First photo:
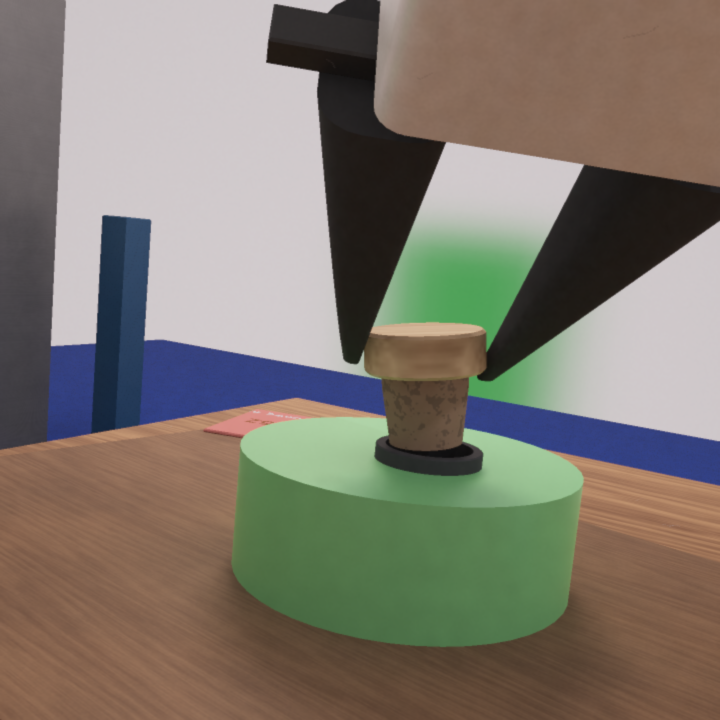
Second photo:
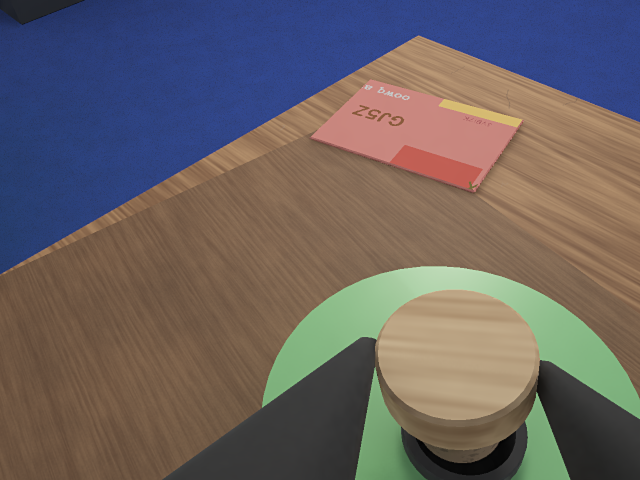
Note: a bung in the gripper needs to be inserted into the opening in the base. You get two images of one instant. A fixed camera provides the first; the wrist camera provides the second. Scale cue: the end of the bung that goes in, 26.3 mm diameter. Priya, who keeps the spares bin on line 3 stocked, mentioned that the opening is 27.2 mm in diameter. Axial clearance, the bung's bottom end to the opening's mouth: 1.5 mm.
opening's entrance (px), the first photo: (429, 446)
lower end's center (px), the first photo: (425, 441)
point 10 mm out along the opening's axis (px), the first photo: (432, 414)
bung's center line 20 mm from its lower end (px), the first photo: (425, 377)
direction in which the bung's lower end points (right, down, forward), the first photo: [0.03, 0.99, 0.15]
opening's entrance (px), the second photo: (463, 425)
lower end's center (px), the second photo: (459, 422)
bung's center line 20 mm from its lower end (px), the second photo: (456, 383)
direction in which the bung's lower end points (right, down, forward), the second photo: [0.20, 0.69, 0.69]
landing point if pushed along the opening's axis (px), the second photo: (458, 424)
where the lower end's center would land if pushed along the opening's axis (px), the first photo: (425, 446)
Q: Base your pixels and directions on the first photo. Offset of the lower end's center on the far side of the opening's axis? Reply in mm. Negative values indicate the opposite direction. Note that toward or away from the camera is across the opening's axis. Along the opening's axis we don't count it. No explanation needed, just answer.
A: -0.3
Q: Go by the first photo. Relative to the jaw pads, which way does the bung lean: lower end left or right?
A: right
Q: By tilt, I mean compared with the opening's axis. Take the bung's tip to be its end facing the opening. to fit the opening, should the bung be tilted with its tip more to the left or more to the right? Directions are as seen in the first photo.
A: left
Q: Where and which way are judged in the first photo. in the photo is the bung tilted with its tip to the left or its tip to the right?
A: right
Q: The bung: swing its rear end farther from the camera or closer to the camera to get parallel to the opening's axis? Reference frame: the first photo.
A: farther
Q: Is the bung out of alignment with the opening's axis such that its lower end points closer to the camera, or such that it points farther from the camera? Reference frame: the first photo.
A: farther
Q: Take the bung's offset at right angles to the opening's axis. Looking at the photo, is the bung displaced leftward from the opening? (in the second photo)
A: Yes
